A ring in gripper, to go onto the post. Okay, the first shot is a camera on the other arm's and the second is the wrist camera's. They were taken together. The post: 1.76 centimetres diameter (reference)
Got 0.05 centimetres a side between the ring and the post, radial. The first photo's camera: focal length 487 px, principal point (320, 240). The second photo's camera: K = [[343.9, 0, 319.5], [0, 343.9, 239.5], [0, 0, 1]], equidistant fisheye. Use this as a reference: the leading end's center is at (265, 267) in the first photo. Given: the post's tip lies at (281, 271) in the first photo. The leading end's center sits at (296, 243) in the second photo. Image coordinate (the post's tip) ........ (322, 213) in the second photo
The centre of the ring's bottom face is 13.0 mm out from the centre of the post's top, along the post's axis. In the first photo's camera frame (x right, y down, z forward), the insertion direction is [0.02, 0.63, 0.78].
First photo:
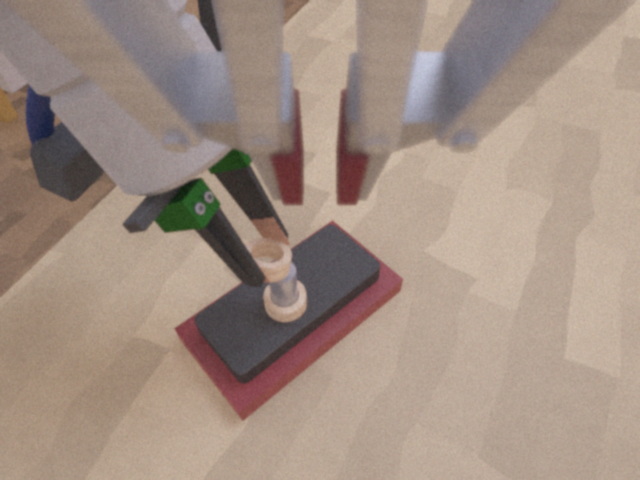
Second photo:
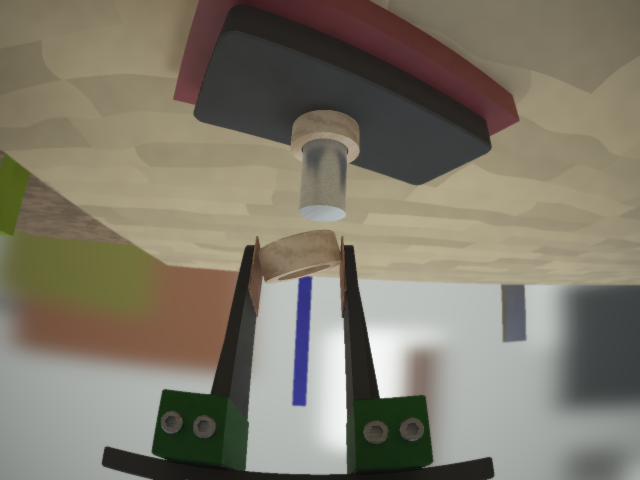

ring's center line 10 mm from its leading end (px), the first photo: (267, 253)
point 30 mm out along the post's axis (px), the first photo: (277, 240)
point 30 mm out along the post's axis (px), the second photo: (318, 295)
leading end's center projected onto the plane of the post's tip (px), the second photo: (298, 207)
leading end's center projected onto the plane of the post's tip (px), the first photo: (267, 279)
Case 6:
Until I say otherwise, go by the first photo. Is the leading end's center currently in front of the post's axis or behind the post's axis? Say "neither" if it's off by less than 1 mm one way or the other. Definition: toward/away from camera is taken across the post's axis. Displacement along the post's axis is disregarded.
in front
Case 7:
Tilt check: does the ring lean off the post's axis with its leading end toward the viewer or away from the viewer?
toward
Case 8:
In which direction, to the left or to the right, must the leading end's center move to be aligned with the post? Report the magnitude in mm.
8.9 mm right
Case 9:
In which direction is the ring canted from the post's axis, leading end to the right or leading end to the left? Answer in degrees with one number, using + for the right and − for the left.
-13
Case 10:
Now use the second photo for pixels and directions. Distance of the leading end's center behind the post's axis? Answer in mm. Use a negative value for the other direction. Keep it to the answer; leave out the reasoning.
-4.9
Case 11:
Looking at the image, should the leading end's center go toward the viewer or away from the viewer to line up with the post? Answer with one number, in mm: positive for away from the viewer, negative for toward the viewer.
+4.9
